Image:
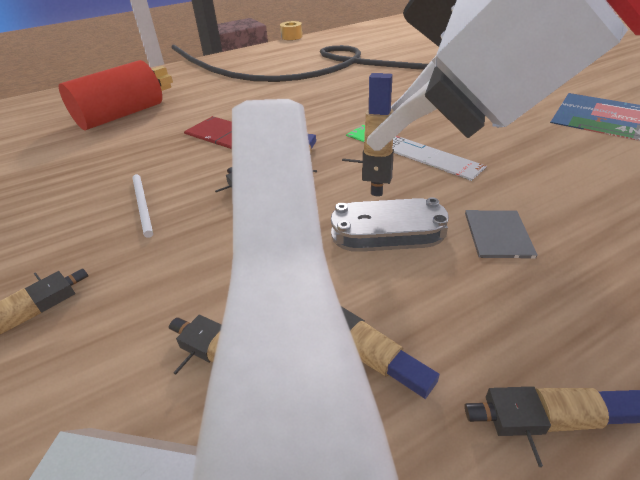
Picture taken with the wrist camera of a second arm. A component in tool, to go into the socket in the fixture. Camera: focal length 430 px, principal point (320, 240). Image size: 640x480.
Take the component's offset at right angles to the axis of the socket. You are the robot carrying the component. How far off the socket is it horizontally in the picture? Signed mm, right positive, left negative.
+5 mm
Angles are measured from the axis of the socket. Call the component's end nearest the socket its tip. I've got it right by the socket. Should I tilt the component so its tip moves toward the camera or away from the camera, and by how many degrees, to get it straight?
Tip away from the camera, 3°
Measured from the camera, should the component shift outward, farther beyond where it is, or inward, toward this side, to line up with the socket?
Inward
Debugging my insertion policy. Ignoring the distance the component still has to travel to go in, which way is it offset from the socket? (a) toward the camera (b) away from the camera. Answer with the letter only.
b
